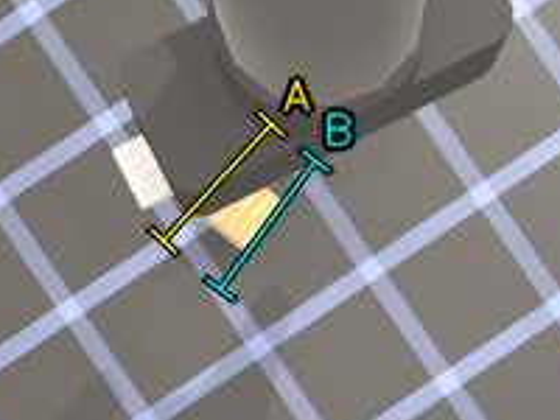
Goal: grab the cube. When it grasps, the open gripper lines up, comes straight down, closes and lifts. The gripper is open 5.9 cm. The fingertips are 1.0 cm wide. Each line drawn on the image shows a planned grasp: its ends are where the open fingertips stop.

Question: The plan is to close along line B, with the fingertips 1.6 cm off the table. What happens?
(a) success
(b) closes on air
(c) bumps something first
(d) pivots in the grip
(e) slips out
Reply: a
